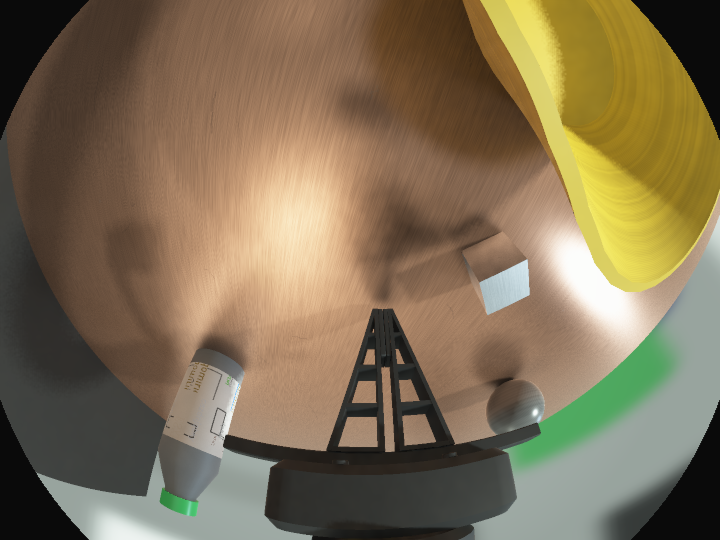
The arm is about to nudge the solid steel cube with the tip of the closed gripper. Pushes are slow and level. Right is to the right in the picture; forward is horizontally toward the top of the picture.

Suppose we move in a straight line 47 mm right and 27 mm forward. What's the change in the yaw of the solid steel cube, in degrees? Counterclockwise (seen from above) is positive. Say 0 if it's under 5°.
0

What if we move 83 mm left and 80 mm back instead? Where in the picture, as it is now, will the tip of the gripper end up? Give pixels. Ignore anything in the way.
(272, 376)

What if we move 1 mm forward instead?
(382, 314)

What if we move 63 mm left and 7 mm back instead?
(271, 320)

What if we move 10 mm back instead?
(380, 327)

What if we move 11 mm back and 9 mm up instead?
(381, 341)
